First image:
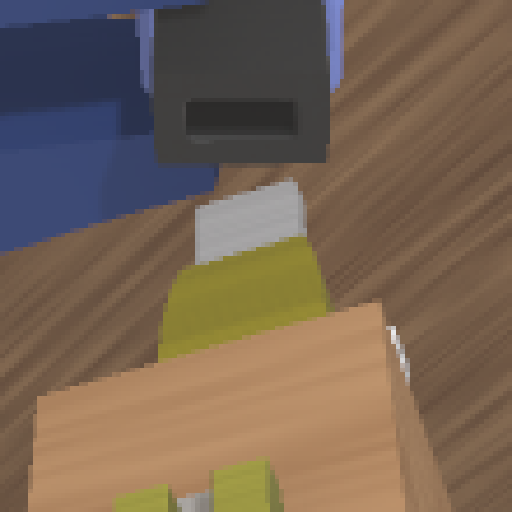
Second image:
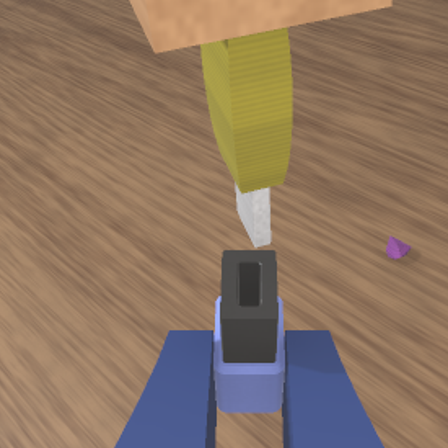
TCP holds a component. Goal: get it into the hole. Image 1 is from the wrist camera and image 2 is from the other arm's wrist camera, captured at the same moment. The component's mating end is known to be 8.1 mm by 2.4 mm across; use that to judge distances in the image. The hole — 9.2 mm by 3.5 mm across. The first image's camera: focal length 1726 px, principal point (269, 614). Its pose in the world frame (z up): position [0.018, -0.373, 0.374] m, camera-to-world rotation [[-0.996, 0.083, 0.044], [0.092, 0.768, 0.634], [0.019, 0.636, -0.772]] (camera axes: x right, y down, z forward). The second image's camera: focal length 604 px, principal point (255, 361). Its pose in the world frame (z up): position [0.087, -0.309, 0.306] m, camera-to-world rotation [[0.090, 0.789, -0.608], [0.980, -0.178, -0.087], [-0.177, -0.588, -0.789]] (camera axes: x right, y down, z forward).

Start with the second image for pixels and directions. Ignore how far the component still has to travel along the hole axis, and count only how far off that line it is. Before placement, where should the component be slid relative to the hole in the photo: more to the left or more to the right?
It should be slid more to the left.

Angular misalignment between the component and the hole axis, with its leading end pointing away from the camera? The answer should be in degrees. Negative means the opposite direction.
-1

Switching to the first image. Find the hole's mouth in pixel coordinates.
(241, 120)

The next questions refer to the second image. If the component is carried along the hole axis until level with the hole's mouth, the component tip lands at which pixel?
(253, 280)

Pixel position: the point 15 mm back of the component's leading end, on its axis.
(248, 128)

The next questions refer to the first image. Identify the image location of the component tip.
(249, 204)

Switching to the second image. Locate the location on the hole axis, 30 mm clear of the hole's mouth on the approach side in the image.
(248, 93)

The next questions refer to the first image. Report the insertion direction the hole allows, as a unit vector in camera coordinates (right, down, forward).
[-0.02, -0.77, 0.64]

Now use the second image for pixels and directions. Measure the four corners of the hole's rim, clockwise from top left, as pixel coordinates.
(237, 261), (260, 261), (261, 305), (237, 305)

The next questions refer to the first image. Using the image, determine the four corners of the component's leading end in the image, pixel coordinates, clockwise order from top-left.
(197, 207), (292, 178), (301, 202), (207, 230)

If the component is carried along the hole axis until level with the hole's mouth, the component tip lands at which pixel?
(248, 127)

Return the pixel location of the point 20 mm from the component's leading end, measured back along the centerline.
(257, 370)

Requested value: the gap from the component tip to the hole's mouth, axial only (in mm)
10

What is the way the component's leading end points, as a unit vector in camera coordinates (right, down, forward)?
[-0.03, -0.73, 0.68]

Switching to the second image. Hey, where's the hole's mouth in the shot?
(249, 282)

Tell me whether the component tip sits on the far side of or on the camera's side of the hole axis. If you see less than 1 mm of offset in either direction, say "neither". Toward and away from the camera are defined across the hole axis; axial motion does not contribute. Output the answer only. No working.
neither

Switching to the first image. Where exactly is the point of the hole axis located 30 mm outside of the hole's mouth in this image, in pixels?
(244, 373)

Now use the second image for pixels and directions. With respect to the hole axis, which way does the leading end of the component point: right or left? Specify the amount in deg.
3° right

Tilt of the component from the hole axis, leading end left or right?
right

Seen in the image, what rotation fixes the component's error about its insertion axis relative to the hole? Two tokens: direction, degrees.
clockwise 18

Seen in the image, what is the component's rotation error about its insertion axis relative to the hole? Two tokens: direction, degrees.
anticlockwise 18

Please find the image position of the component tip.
(253, 228)

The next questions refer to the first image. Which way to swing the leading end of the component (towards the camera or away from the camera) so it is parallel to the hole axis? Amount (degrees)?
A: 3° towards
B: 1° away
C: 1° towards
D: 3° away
A

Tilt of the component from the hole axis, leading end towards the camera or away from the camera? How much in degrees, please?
3° away
